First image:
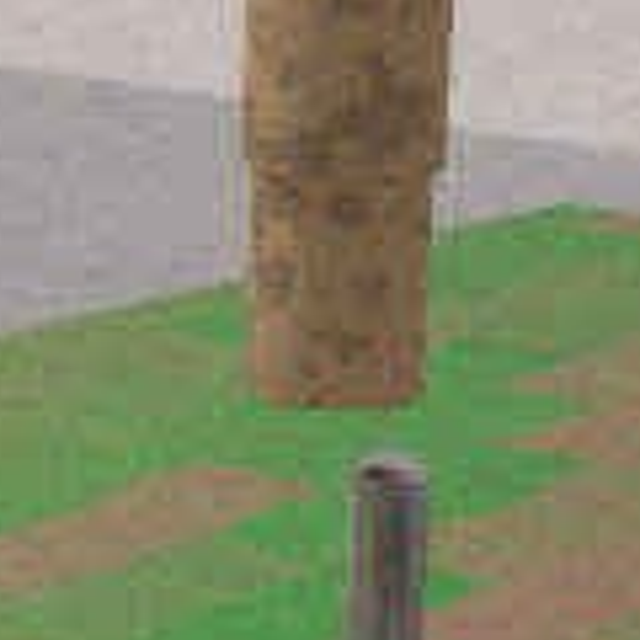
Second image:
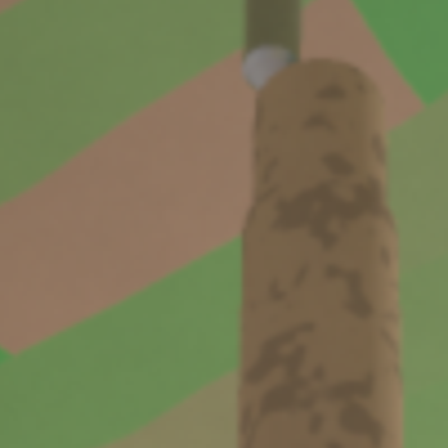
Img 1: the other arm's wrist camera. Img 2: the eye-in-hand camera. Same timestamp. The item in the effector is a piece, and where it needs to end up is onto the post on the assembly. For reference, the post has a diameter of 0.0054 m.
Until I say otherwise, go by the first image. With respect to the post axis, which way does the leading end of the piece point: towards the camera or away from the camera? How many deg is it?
0 degrees
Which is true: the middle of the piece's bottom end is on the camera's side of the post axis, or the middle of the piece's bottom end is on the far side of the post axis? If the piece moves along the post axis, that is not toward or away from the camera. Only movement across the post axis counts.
camera's side
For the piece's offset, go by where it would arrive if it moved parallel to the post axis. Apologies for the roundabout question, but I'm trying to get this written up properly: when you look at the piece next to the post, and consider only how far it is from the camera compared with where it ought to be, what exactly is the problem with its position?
It's too close to the camera
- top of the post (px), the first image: [391, 461]
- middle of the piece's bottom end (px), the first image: [333, 391]
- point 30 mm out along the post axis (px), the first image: [411, 13]
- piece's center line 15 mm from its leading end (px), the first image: [343, 167]
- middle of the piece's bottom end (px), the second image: [320, 110]
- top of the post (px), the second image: [271, 76]
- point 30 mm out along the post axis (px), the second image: [267, 322]
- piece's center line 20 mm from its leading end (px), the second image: [320, 274]
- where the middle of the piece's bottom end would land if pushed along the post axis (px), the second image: [319, 72]
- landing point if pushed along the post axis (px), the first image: [330, 465]
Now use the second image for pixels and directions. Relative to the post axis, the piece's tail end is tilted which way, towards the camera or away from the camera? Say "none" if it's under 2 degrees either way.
none
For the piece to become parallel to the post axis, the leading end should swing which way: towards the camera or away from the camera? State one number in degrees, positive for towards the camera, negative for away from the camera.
0
